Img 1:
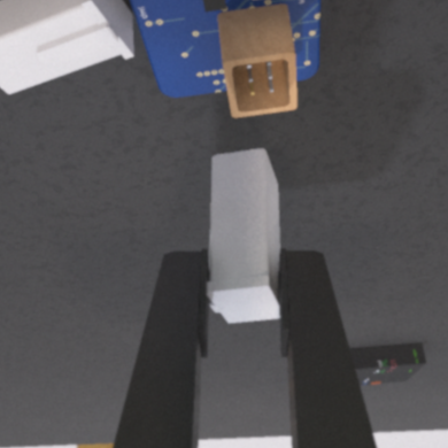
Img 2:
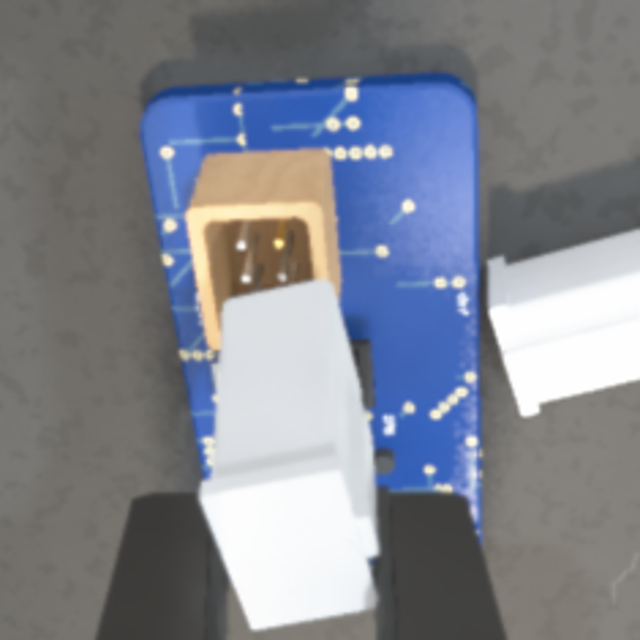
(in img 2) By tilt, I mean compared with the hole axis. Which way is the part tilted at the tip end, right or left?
Left
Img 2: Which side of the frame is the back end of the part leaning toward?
Right
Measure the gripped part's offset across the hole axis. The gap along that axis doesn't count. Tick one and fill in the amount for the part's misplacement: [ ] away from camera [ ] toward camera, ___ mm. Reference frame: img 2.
Toward camera, 4.1 mm
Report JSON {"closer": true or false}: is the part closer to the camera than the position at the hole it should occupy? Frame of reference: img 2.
{"closer": true}
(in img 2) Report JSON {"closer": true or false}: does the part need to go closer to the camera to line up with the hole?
{"closer": false}
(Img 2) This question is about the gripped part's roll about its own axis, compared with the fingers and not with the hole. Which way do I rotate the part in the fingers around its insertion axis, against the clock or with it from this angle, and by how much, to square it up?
With the clock, 13.8°
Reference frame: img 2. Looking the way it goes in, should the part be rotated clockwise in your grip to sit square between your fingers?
Yes
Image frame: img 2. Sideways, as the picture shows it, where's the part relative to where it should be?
Too far right
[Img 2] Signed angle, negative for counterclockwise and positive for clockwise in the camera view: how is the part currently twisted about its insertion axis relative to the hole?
-8.4°
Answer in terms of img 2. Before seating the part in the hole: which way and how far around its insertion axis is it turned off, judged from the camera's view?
counterclockwise 8.4°
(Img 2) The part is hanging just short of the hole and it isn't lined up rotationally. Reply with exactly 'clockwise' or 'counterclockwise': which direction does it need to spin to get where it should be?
clockwise
